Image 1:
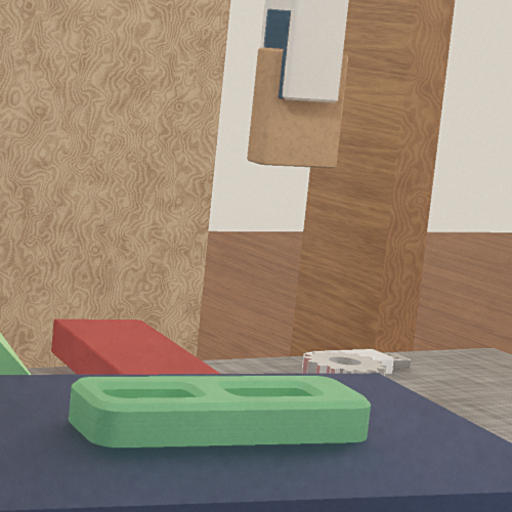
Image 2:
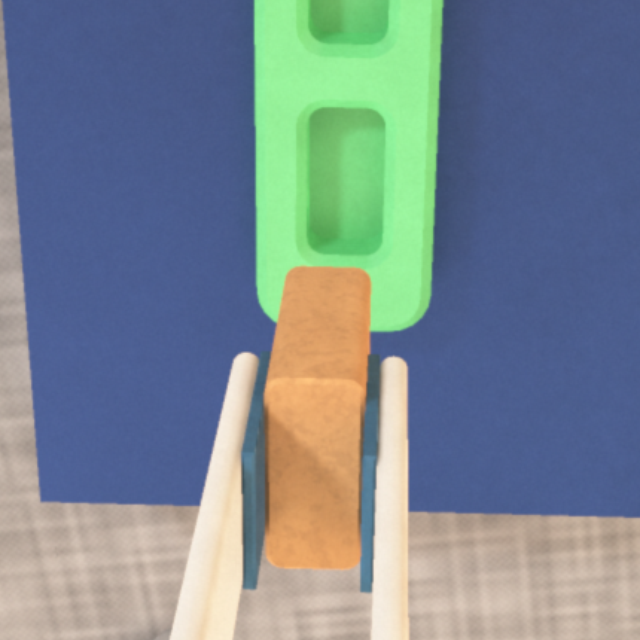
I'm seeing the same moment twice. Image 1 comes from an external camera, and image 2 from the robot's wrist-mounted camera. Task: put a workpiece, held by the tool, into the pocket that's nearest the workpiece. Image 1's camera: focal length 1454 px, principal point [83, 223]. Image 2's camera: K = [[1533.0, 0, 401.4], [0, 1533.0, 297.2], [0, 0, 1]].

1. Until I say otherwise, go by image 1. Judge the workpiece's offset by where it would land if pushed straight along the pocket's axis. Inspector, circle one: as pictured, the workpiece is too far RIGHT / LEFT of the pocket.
Left

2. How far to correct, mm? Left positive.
-0.8 mm

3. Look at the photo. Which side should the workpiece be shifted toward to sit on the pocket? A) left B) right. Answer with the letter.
B
